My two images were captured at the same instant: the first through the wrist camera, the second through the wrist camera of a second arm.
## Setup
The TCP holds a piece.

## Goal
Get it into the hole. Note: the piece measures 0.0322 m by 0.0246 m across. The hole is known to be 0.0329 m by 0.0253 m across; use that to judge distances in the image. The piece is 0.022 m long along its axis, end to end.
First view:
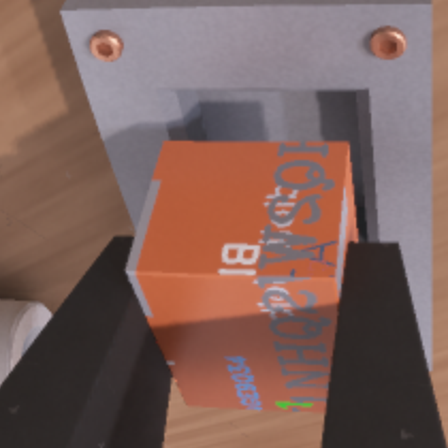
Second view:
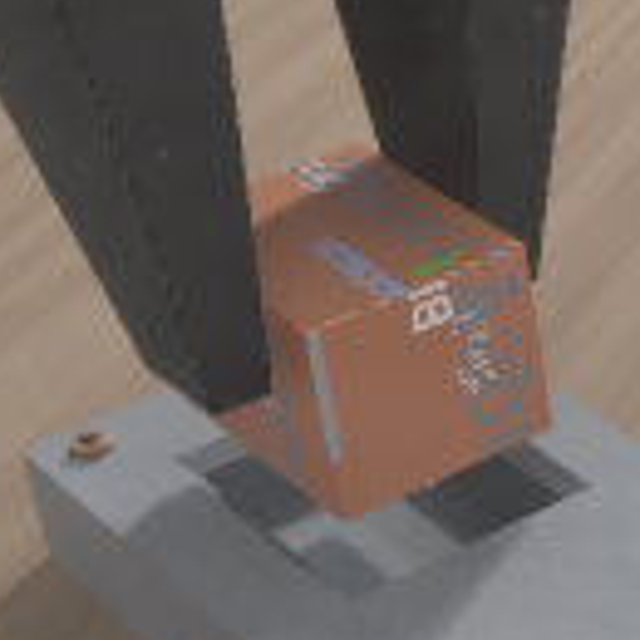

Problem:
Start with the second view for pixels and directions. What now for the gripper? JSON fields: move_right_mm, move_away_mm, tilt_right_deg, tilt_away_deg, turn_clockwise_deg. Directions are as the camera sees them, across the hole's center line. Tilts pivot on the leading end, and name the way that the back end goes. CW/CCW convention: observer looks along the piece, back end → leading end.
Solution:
{"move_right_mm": -0.1, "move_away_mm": 0.3, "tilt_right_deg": 0, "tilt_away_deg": 0, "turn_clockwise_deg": 0}
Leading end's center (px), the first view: (270, 221)
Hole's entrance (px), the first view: (276, 183)
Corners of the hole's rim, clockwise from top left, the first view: (172, 100), (354, 100), (367, 253), (214, 250)
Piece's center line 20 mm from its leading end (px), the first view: (252, 339)
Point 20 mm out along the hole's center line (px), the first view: (258, 293)
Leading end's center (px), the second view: (368, 416)
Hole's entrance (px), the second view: (378, 472)
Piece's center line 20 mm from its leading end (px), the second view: (335, 248)
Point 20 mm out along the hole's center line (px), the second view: (346, 308)
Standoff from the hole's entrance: 7 mm
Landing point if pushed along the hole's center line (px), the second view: (379, 474)
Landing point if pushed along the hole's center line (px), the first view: (276, 184)
